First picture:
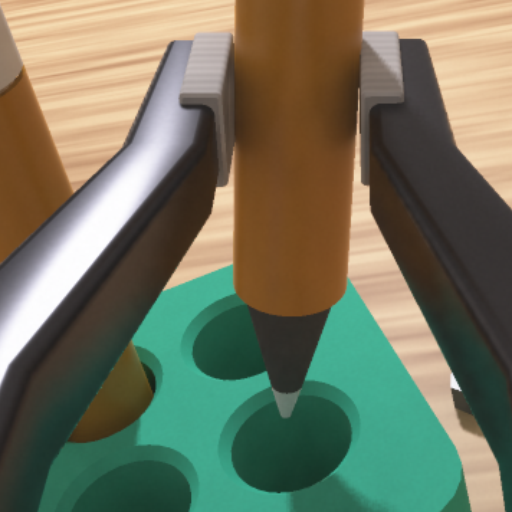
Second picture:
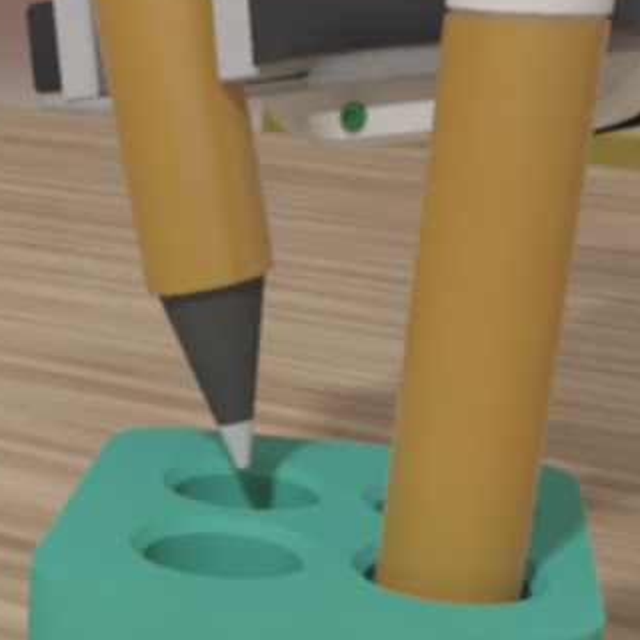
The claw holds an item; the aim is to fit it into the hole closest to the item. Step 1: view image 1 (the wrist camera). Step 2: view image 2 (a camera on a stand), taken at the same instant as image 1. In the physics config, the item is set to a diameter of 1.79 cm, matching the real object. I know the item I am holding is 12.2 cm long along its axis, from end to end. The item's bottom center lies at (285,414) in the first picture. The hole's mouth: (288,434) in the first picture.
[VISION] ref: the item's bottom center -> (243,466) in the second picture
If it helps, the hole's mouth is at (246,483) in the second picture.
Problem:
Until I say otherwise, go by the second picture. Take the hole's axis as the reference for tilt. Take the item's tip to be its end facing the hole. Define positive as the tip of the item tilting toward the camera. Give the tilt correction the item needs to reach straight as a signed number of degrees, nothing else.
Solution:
-2

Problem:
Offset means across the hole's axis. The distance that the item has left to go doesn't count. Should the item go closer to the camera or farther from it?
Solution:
Farther

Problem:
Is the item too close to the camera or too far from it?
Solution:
Too close

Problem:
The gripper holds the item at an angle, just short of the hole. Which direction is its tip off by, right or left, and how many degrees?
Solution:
Right, 15 degrees

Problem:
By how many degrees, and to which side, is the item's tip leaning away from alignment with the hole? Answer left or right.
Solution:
15 degrees, right

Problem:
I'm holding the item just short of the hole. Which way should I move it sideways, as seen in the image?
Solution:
Right.

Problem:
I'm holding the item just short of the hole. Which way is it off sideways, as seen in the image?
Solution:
Left.
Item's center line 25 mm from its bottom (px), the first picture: (289,291)
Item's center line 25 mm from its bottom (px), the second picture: (212,293)
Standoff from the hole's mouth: 2.9 mm
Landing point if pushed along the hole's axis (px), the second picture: (241,486)
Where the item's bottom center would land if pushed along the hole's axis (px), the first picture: (289,426)
